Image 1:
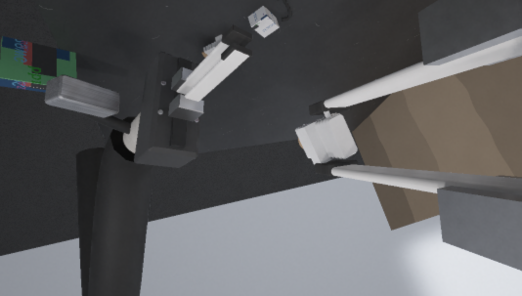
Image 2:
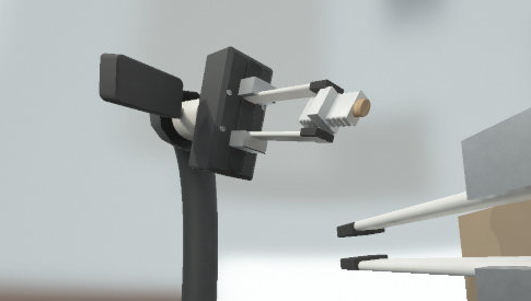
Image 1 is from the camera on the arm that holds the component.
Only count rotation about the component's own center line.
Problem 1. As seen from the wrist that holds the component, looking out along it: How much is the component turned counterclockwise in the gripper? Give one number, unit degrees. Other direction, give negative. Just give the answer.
20
